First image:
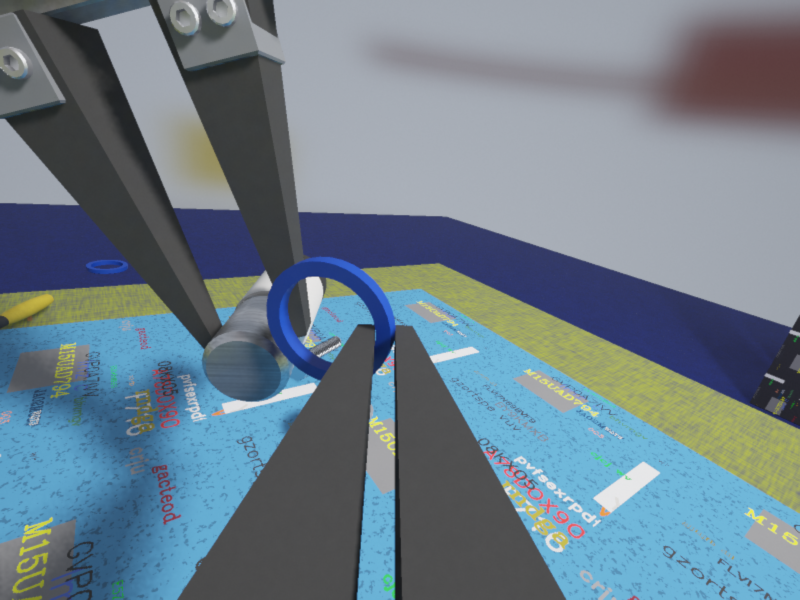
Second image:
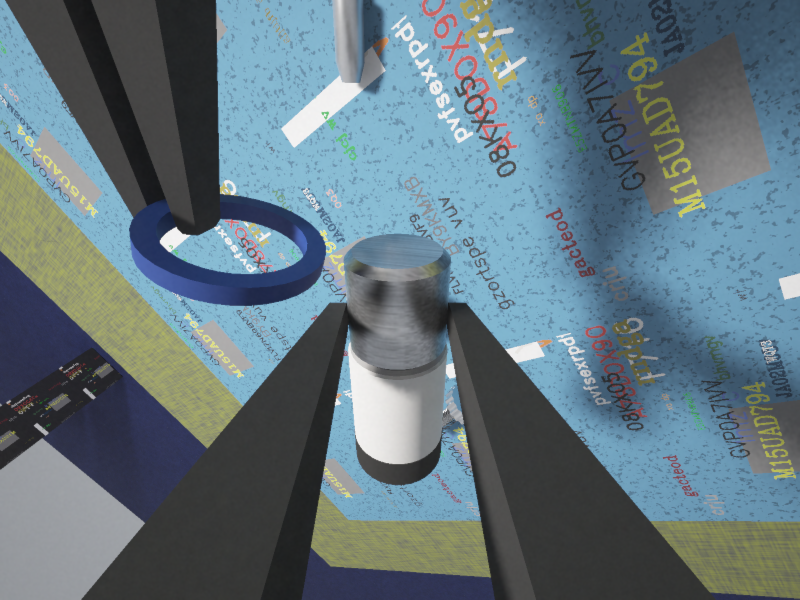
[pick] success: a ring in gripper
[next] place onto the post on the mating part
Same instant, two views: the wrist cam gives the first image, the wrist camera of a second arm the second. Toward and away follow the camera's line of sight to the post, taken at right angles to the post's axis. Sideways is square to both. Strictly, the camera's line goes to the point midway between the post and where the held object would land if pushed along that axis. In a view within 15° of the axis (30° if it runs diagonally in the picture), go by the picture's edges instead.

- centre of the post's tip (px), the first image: (243, 372)
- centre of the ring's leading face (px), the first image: (333, 319)
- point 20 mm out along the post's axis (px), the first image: (215, 421)
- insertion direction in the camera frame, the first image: [-0.02, -0.43, 0.90]
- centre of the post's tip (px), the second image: (397, 249)
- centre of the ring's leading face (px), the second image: (236, 252)
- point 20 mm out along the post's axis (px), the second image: (396, 161)
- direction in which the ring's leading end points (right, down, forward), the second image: [-0.29, 0.78, 0.56]
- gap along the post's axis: 5.3 mm
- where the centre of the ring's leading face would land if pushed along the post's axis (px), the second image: (241, 276)
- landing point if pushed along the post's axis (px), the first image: (335, 310)
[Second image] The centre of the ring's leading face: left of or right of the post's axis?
left
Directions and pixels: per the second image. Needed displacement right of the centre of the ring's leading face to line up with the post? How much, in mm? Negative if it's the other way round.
+34.1
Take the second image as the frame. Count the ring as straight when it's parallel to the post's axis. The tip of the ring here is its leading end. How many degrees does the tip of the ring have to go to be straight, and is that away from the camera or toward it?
9°, toward the camera
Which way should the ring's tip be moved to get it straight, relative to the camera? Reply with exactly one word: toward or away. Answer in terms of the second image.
toward
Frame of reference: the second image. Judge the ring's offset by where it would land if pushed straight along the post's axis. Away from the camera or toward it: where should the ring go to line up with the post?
Away from it
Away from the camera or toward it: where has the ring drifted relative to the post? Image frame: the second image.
Toward it
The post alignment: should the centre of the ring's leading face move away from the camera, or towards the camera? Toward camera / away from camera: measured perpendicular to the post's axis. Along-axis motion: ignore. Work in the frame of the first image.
away
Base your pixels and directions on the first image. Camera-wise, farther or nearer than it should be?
Nearer
